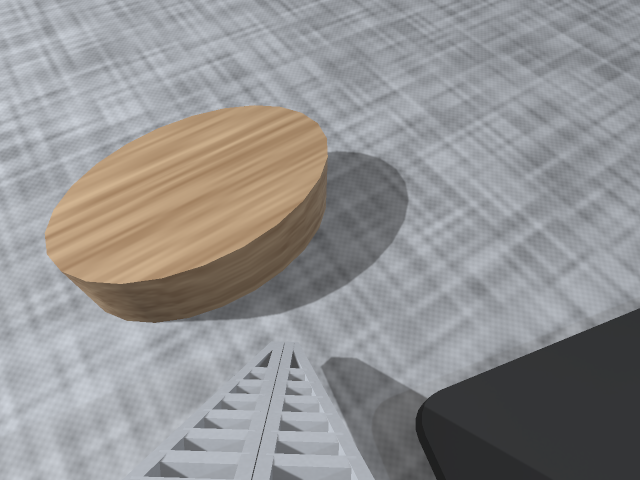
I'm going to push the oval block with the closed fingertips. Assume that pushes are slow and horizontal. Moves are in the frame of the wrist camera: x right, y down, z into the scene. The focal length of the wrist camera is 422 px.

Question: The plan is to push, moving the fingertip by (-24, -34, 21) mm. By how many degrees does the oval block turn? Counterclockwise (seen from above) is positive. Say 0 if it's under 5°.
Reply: 0

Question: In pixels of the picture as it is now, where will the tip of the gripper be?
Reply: (220, 232)

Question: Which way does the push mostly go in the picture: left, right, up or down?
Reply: up

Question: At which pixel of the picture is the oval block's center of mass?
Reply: (207, 208)
